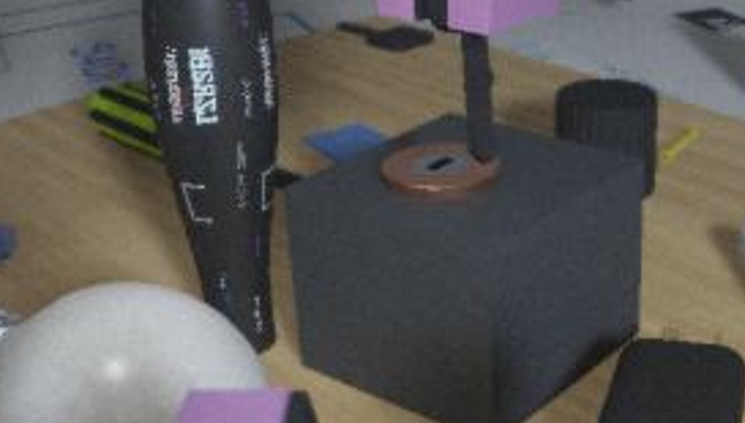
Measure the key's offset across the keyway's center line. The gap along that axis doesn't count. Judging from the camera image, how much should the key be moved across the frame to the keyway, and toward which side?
9.8 mm toward the left

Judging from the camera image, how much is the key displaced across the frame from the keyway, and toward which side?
9.8 mm toward the right

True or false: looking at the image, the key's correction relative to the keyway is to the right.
False

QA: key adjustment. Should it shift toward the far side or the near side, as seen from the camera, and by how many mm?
Far side, 33.9 mm

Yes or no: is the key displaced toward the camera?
Yes

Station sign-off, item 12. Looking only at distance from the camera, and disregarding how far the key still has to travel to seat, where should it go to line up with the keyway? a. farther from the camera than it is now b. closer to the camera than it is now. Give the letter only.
a
